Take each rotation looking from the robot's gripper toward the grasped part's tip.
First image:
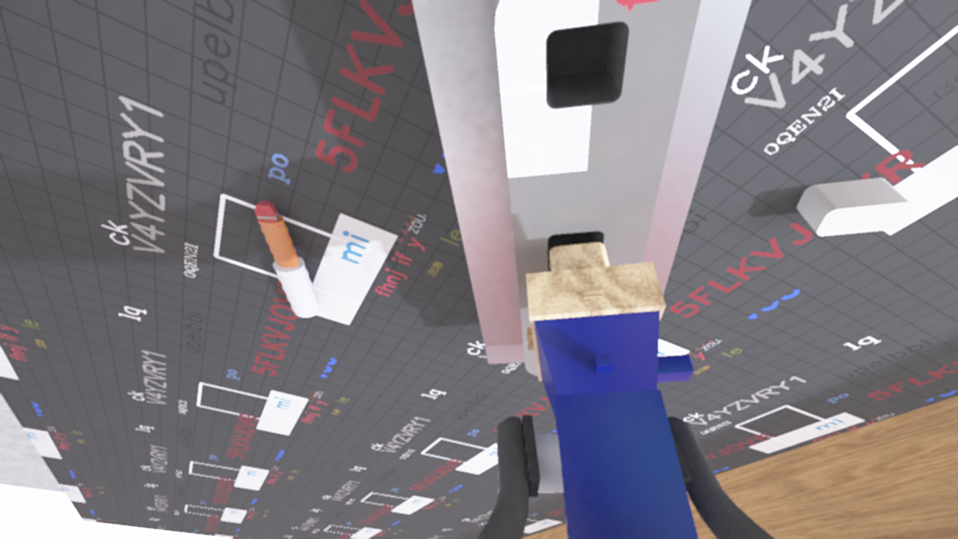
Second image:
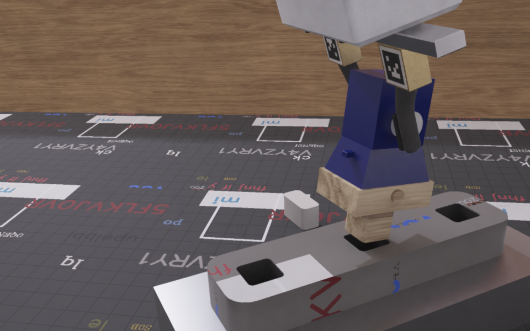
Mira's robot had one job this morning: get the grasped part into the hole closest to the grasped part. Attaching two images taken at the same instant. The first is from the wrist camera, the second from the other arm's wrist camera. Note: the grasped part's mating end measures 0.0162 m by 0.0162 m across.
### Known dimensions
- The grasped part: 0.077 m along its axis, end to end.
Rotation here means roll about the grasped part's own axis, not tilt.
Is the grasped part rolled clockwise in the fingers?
No
